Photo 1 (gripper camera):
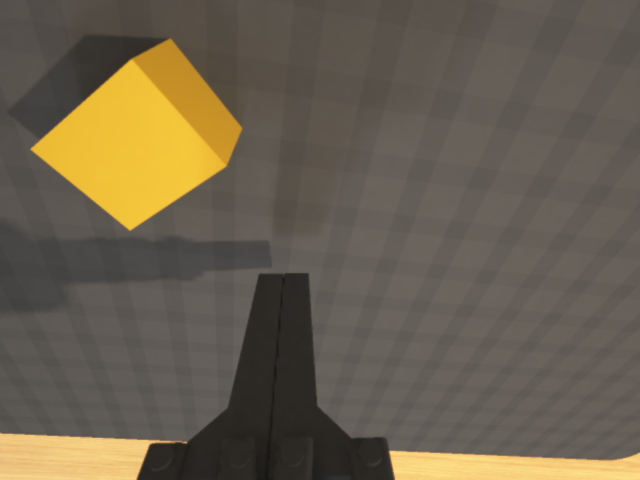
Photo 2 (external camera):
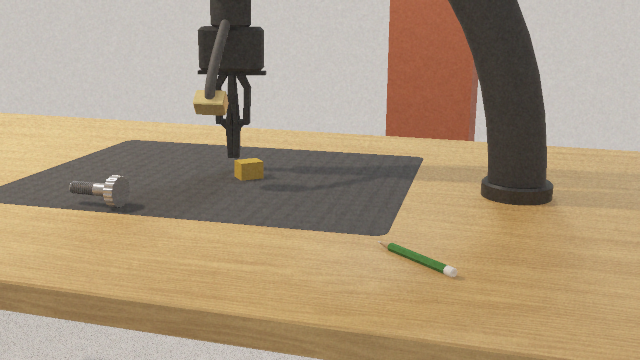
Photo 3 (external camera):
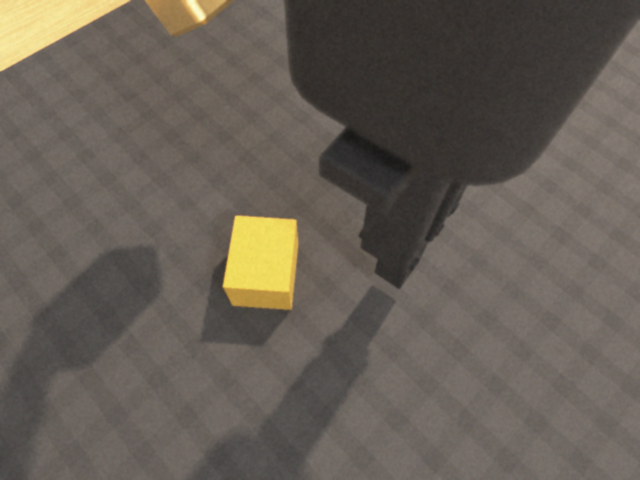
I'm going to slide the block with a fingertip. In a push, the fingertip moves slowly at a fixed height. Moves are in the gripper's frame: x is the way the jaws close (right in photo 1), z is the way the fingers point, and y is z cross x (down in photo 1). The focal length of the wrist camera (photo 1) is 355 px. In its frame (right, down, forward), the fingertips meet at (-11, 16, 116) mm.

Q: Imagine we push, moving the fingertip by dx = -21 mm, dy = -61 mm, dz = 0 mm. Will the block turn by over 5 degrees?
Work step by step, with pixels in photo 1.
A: The push goes from (285, 287) to (174, 96).
In photo 1, it goes mostly up.
The center of mass is at (149, 137). Projected to the push's height, it's at (141, 146).
The push's line passes right of the center of mass.
Pushing up, right of the center of mass, turns it counterclockwise.
Answer: Yes

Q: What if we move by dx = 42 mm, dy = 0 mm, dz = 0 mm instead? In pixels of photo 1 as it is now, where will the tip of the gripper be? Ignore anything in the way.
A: (412, 285)
